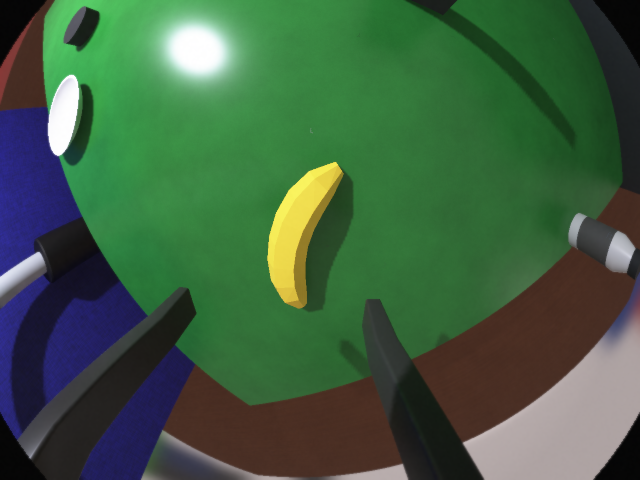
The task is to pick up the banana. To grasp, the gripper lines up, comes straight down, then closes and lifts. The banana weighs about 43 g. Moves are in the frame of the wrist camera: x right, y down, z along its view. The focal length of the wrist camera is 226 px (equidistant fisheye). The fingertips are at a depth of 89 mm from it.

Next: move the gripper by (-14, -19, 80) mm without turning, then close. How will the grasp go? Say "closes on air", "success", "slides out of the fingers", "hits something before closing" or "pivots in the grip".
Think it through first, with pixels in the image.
Open fingertips: (228, 251) and (324, 254)
Their height above the table: 3 mm
Way in: clear.
The fingers overlap it by 21 mm from their tips.
Width at the pads: 29 mm
Once gripped, the pads press on it about 5° from head-on.
Weight: about 43 g
Center of mass: (295, 242), 15 mm horizontally from the middle of where it's gripped
The pads can hold that.
Answer: success

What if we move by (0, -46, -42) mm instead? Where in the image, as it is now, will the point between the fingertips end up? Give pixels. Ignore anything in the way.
(231, 166)

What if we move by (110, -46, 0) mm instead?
(498, 206)

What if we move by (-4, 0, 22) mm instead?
(271, 297)

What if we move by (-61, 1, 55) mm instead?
(205, 282)
